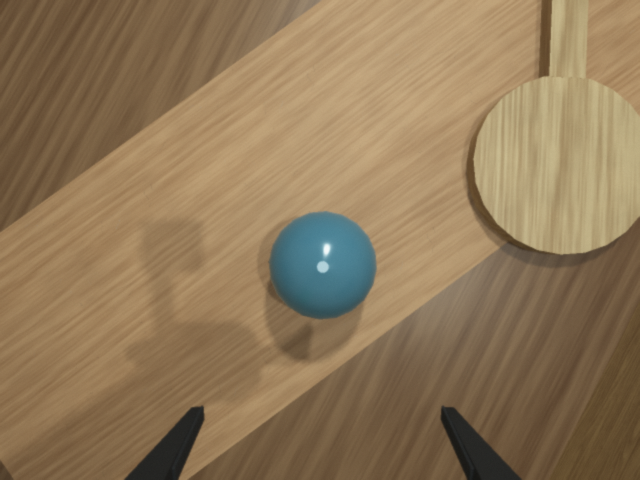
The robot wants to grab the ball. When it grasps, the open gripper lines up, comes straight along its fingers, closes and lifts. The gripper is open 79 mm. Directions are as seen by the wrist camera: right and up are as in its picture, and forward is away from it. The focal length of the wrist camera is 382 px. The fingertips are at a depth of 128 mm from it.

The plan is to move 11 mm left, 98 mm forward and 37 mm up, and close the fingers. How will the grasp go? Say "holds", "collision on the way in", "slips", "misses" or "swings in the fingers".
slips

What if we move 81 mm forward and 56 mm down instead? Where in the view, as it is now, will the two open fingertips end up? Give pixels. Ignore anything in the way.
(249, 448) and (393, 448)

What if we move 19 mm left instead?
(147, 412) and (383, 412)
